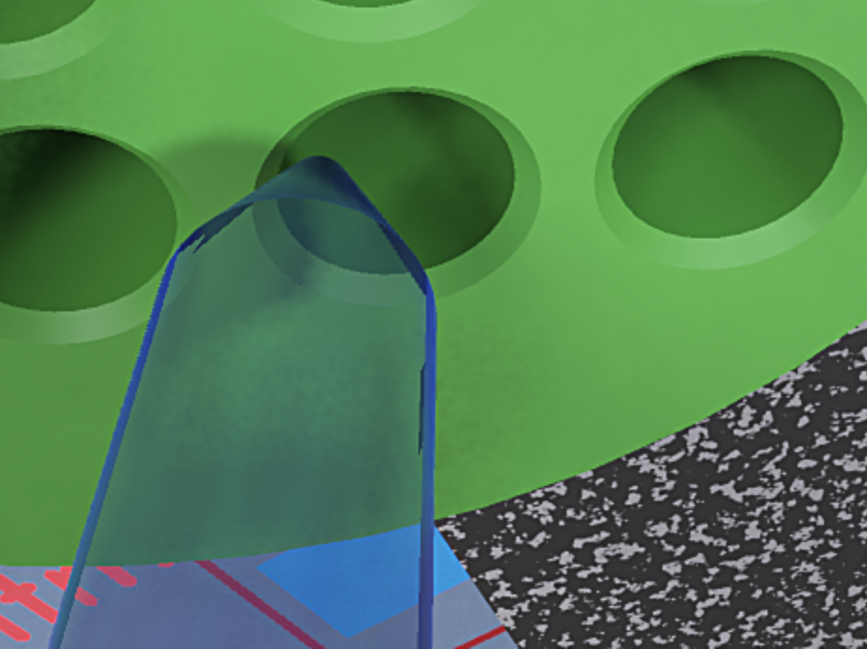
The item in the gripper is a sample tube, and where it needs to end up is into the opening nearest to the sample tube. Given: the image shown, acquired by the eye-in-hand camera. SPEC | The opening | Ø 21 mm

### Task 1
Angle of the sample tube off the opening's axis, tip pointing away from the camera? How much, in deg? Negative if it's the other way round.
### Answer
+9
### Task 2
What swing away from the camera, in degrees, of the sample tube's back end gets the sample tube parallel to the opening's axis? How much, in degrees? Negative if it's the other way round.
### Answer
+9
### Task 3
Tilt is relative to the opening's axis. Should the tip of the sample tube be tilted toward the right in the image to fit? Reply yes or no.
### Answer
no
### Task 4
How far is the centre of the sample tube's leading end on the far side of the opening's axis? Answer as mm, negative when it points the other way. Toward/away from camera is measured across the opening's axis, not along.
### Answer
-4
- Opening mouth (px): (398, 202)
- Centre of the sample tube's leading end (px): (318, 181)
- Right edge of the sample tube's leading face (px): (348, 180)
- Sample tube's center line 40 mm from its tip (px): (260, 549)
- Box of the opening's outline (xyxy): [276, 106, 517, 290]
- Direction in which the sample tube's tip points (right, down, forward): [0.00, -0.40, 0.91]
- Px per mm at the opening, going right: 11.6
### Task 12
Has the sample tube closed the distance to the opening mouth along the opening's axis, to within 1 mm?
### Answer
Yes
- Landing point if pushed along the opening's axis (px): (318, 176)
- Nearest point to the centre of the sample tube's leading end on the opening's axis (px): (399, 207)
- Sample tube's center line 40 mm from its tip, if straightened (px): (343, 617)
